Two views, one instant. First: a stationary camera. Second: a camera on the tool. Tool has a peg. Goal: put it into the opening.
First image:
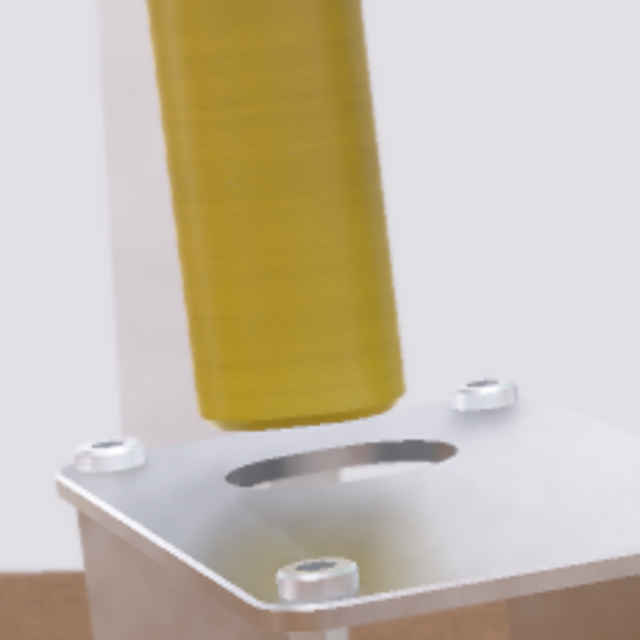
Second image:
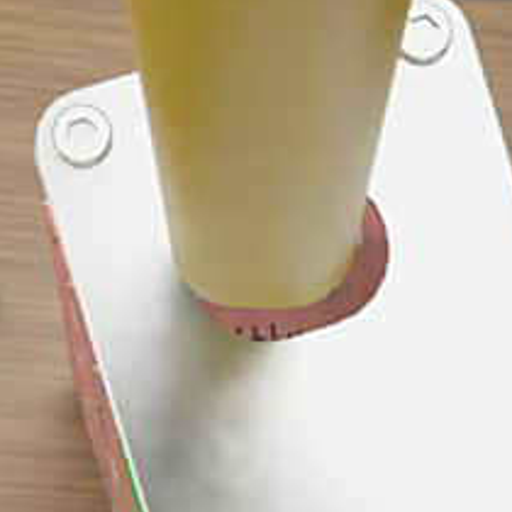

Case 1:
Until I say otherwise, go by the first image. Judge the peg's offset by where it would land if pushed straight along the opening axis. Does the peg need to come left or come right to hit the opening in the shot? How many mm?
Right, 3.0 mm

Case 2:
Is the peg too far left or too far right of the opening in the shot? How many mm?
Left, 3.0 mm

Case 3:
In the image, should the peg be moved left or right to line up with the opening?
Right
